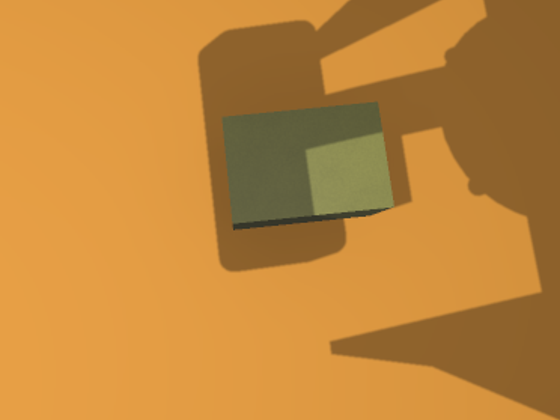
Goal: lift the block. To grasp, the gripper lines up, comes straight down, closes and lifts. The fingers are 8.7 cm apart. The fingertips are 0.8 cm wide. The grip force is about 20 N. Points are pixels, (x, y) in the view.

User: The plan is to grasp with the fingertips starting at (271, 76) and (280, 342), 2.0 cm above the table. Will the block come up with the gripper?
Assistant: Yes.
